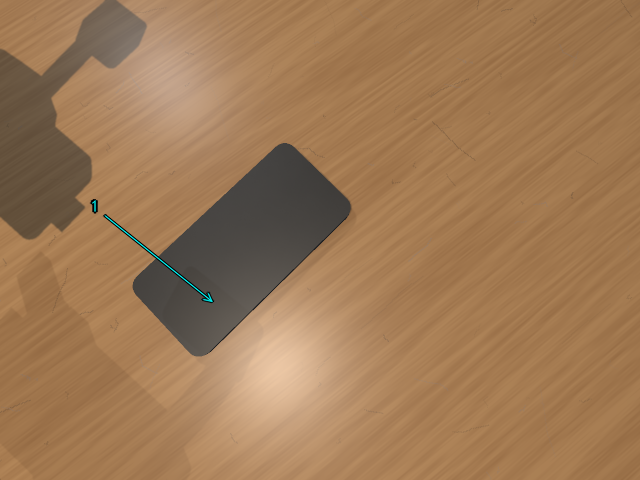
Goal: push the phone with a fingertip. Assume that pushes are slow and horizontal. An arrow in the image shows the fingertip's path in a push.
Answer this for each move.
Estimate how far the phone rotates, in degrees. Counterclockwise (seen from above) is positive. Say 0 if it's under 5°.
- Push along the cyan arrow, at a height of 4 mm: 30
